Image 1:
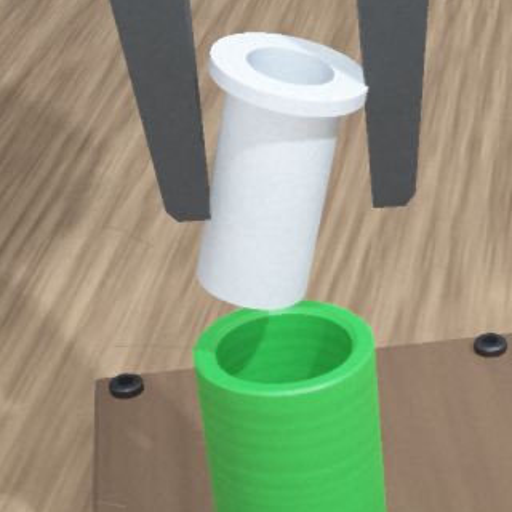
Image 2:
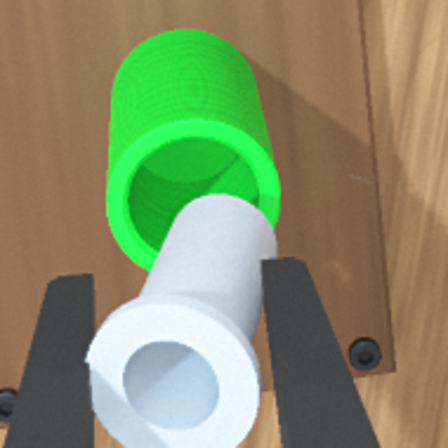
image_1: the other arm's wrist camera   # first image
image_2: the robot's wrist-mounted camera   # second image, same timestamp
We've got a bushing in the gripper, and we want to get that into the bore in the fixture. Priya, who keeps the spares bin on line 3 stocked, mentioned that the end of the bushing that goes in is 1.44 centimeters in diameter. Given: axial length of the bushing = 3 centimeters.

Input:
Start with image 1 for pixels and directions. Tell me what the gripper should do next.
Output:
Tilt the bushing's rear end 14.7° left, pivoting on its tip. Move the bushing 3.3 mm right and 1.8 mm closer to the camera. Then slide it straight in.
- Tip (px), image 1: (251, 280)
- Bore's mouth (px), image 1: (283, 343)
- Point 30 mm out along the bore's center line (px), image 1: (261, 136)
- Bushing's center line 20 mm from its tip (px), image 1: (276, 142)
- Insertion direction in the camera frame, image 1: [0.02, 0.82, 0.58]
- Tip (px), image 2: (223, 245)
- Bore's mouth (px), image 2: (194, 202)
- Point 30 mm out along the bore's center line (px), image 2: (205, 326)
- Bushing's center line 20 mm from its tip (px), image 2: (190, 332)
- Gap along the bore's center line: 9.0 mm
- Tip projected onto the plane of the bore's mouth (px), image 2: (219, 212)
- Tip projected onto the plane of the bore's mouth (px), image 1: (258, 339)
